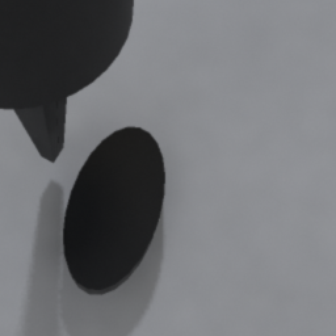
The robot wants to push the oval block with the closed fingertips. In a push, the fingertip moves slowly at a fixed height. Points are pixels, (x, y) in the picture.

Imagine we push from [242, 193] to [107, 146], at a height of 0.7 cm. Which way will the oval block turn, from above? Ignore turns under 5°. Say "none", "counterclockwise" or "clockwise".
counterclockwise
